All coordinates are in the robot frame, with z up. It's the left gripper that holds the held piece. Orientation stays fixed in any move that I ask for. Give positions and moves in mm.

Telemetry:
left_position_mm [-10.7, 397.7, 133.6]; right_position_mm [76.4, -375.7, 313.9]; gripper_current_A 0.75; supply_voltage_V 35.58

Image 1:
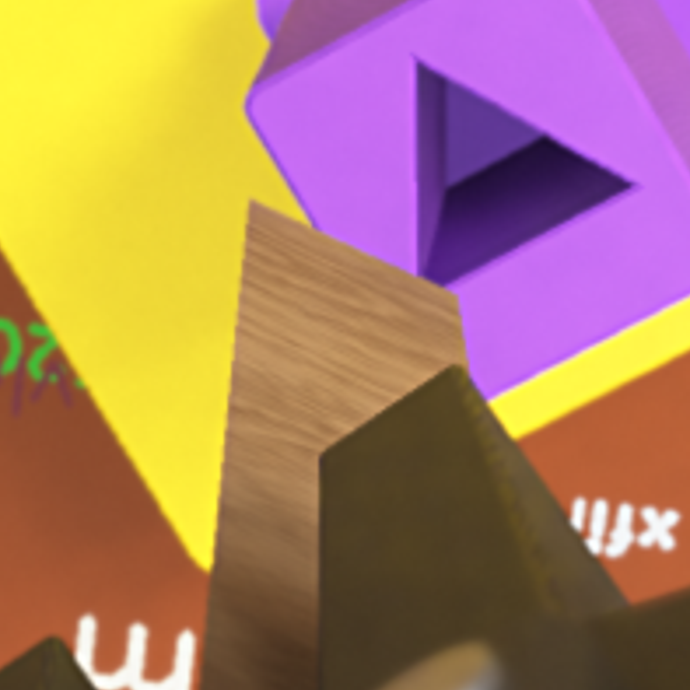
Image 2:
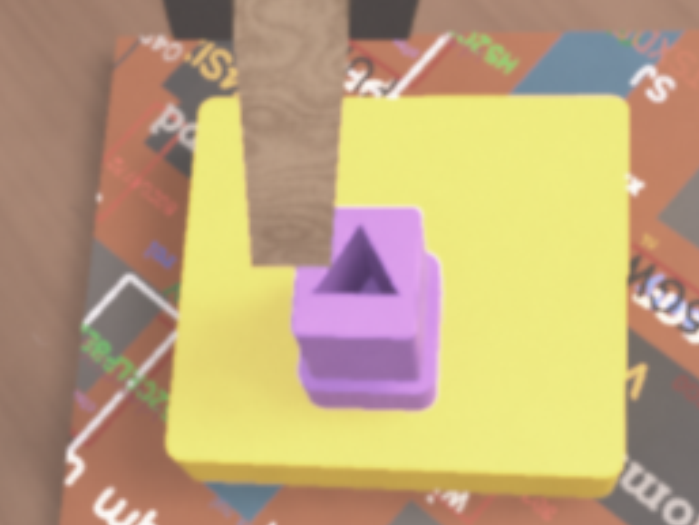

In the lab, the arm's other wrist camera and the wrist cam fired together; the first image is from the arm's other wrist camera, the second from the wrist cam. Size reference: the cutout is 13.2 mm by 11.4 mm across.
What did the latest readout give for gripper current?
0.75 A
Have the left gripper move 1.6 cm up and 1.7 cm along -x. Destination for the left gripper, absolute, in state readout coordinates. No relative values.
[-27.7, 397.7, 149.6]
